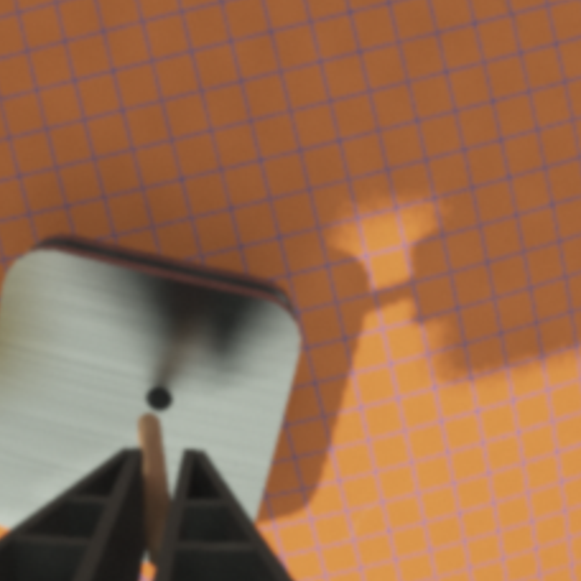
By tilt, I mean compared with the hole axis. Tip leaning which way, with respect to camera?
Away from the camera.

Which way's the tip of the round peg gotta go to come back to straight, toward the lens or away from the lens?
Toward

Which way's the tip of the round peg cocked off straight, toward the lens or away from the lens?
Away

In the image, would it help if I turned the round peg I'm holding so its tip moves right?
Yes
